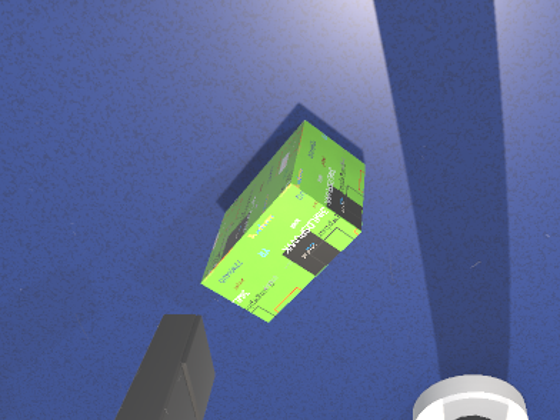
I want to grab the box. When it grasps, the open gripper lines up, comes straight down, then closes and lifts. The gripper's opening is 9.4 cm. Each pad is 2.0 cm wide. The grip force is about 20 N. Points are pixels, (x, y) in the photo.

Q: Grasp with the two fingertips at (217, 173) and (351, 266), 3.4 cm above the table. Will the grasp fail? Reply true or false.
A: false
